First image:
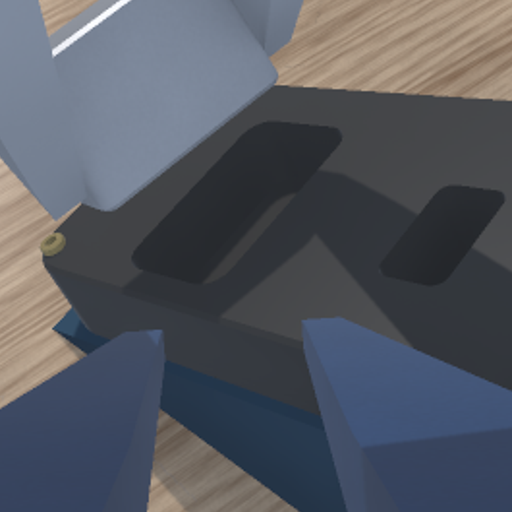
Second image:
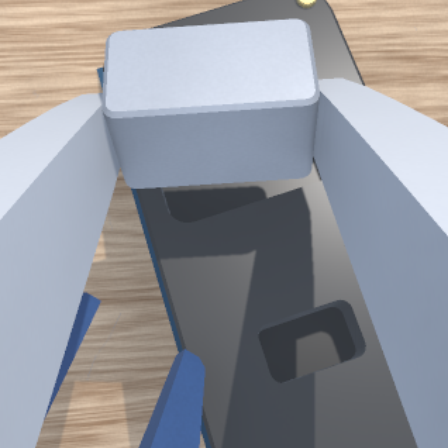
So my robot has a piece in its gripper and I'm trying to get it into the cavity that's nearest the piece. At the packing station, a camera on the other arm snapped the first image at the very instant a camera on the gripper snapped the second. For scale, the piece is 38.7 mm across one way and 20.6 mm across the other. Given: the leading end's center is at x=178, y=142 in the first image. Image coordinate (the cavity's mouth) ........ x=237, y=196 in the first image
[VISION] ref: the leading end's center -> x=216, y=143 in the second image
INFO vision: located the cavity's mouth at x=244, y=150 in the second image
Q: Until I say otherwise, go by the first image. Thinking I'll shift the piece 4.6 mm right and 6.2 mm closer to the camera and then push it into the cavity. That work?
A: Not yet. That move goes the wrong way. Tilt the piece's rear end 5° right and 14° closer to the camera, pivoting on its leading end. Turn it 15° counterclockwise, as seen from its rear end. Shift the piece 4.6 mm right and 6.2 mm farther from the camera. Then push it straight in.
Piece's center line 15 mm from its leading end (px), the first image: x=130, y=70
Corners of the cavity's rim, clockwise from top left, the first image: x=256, y=119, x=353, y=129, x=213, y=289, x=120, y=263
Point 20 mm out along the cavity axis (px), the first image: x=192, y=112
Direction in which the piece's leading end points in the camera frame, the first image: [0.54, 0.79, 0.30]
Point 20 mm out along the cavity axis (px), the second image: x=244, y=121
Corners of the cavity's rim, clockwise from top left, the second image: x=143, y=130, x=311, y=78, x=349, y=171, x=173, y=228
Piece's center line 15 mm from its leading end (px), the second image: x=212, y=101
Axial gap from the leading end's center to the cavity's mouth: 19.4 mm
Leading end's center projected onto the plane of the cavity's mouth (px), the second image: x=219, y=169
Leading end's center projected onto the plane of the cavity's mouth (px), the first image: x=223, y=224
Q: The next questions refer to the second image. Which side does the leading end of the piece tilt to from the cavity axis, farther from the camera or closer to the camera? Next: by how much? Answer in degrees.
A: 14° closer
